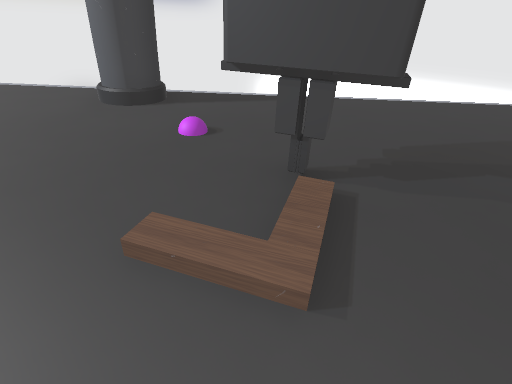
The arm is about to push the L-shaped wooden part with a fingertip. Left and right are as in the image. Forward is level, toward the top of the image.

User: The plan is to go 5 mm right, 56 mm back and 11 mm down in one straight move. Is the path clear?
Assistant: No
